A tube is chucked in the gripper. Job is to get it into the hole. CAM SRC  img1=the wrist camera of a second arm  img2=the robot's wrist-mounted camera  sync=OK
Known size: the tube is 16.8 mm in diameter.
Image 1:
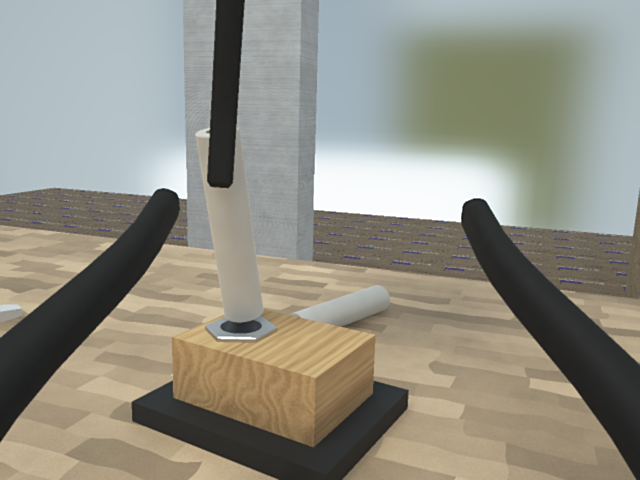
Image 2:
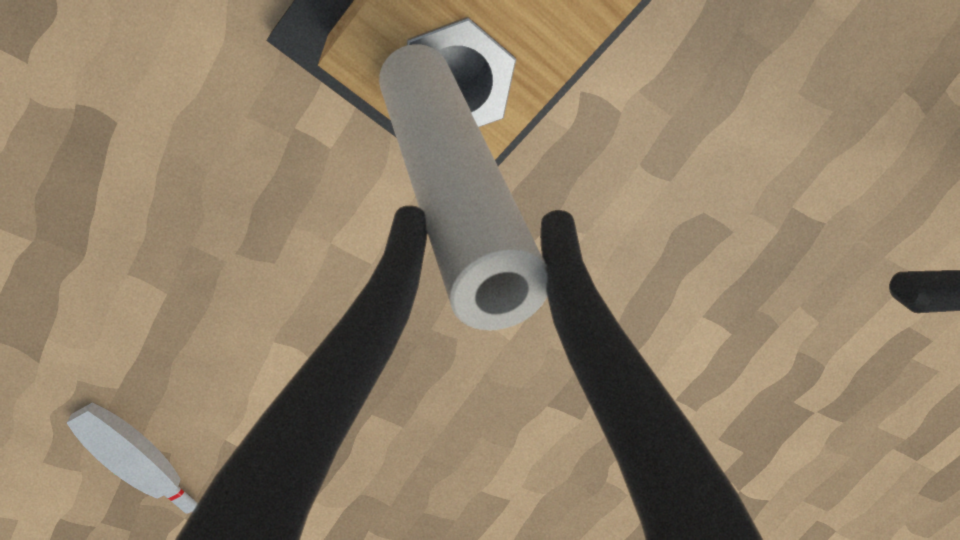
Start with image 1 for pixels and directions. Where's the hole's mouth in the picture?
[241, 326]

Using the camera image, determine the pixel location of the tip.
[244, 312]

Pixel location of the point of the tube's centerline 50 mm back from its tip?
[228, 202]

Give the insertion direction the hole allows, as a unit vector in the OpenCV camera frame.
[-0.03, 0.98, 0.21]

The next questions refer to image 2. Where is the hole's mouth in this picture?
[457, 81]

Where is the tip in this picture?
[414, 78]

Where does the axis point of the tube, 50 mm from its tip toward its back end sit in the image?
[462, 195]

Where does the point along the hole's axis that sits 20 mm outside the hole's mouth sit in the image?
[461, 110]

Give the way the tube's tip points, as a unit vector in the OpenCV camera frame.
[-0.24, -0.62, 0.75]

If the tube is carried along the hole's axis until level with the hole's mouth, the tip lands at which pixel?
[414, 75]

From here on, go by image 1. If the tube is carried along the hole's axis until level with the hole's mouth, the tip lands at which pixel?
[244, 317]

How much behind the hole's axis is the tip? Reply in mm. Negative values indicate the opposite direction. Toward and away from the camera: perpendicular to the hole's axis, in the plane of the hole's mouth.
10

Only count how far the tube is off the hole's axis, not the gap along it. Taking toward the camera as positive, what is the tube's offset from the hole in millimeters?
-10 mm

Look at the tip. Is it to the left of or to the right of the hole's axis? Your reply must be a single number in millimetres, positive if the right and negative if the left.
1

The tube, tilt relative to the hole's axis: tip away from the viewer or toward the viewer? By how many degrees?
away, 10 degrees

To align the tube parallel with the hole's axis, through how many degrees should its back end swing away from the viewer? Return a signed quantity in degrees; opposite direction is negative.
10

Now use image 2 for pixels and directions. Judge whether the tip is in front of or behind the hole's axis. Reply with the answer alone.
in front
